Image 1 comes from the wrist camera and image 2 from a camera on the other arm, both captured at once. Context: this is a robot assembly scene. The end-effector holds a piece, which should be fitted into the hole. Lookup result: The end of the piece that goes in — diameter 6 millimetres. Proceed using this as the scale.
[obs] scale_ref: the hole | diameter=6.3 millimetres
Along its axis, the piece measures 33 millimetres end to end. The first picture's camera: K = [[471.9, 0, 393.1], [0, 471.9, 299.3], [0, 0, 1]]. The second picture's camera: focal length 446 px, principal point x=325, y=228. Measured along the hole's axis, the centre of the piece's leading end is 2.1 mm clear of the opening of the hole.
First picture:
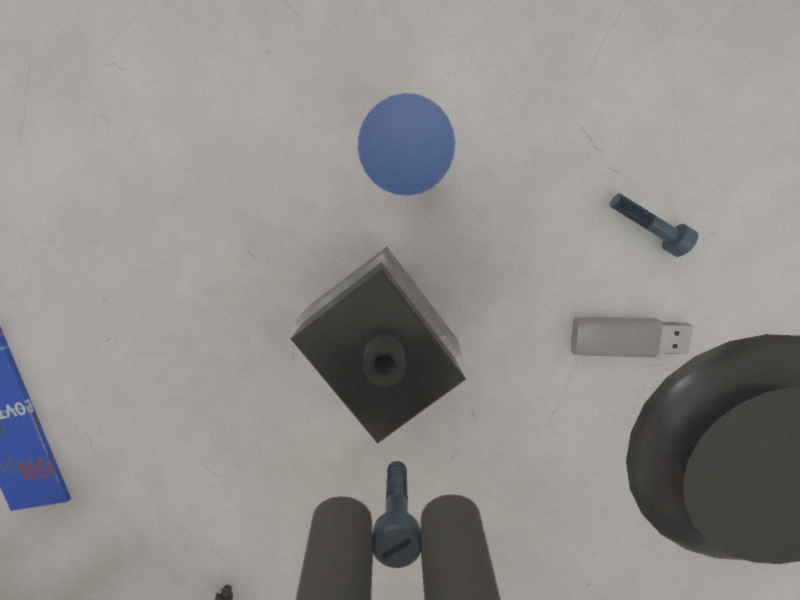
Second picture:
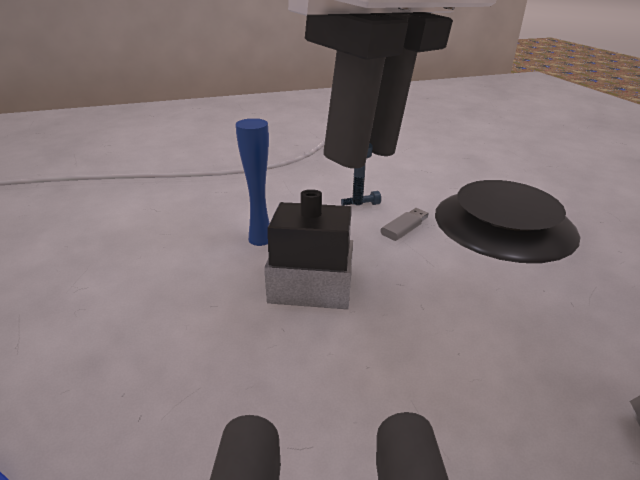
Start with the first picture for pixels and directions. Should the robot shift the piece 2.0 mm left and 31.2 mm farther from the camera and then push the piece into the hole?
No. That move goes the wrong way. Swing the piece's tail end 2° right, pivoting on its leading end. Move the piece 2.0 mm left and 31.2 mm closer to the camera. Then slide it straight in.
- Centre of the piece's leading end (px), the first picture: x=396, y=469
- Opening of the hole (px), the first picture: x=384, y=366
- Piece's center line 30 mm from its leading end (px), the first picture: x=396, y=540
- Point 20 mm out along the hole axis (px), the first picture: x=385, y=391
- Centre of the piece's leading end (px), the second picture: x=357, y=203
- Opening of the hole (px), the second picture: x=311, y=193
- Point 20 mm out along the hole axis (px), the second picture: x=311, y=159
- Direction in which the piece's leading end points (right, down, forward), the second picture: [-0.02, 0.88, 0.48]
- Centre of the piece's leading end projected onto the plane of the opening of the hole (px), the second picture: x=357, y=206
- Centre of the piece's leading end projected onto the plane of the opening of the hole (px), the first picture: x=396, y=465
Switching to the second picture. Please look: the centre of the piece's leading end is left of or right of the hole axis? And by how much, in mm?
Right, 25.7 mm
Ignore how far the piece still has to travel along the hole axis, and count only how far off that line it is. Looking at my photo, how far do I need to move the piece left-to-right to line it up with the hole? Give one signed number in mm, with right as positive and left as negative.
-25.7 mm
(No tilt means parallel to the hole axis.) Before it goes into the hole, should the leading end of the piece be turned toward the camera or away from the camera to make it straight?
toward
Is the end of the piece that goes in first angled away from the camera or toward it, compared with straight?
away
